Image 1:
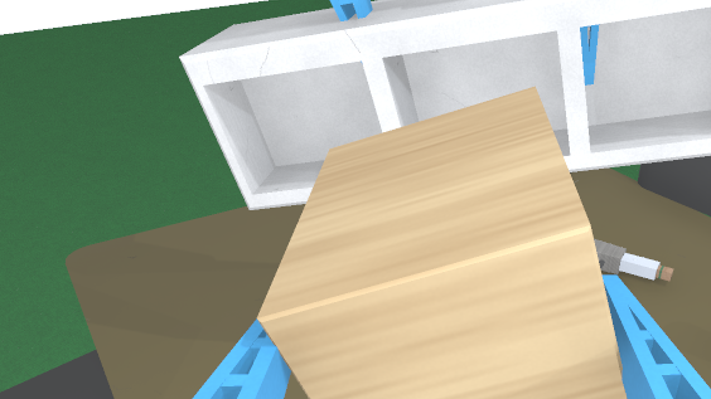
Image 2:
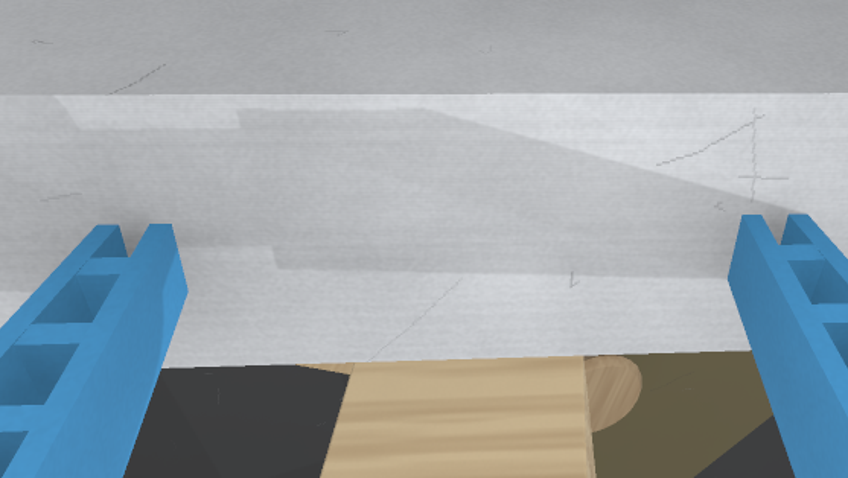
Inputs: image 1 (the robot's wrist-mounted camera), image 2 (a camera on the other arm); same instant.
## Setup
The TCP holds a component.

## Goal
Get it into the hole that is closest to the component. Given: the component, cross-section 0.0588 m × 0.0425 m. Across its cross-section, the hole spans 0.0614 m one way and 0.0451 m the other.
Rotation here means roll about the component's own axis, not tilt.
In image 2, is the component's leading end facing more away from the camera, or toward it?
Toward
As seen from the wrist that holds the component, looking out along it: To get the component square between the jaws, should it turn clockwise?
Yes
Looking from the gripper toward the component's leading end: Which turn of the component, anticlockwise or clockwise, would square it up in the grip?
Clockwise
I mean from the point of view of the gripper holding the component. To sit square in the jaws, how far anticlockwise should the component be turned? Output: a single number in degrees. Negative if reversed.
-17
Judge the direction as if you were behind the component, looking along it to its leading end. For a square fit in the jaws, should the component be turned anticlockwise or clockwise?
Clockwise
